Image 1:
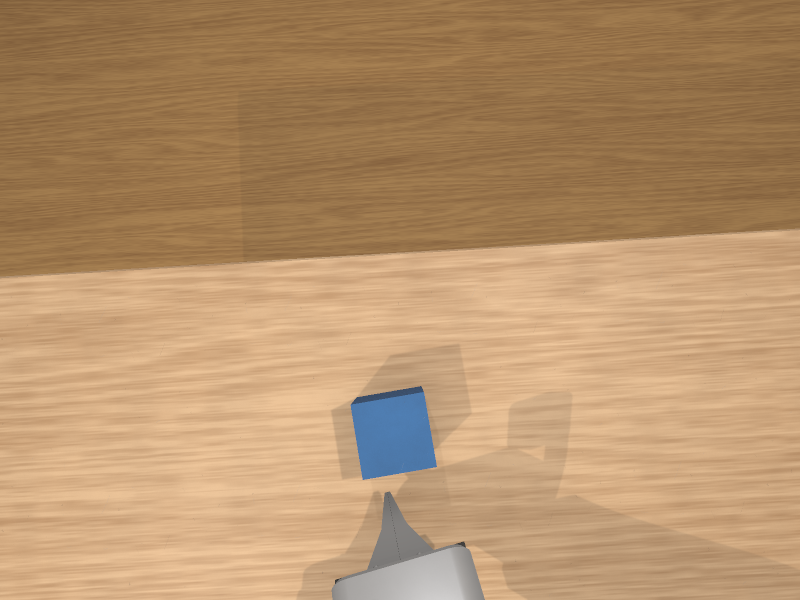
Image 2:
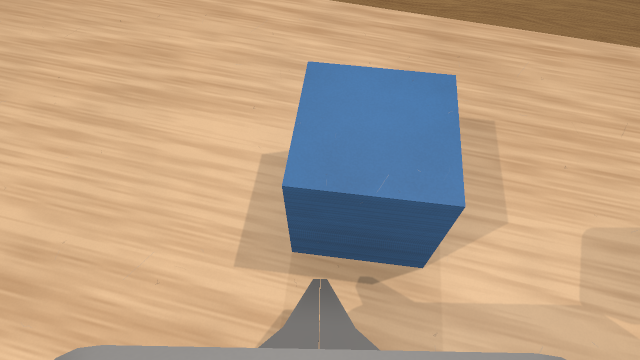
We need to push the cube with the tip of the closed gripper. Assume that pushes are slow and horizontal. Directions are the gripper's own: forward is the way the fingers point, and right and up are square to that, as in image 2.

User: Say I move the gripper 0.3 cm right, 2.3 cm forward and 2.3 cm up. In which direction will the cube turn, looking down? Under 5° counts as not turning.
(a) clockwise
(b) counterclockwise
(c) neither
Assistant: a

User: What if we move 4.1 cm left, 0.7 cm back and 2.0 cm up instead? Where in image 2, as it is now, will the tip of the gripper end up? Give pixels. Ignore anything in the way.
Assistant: (202, 240)

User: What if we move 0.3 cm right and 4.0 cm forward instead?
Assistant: (326, 242)

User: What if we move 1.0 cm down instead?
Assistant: (319, 306)

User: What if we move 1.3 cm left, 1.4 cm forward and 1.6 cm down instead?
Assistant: (288, 301)

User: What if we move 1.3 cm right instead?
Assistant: (354, 284)

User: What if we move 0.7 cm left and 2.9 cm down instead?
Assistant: (301, 349)

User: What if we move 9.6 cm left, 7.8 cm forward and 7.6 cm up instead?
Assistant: (142, 77)

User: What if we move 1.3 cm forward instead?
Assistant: (320, 268)
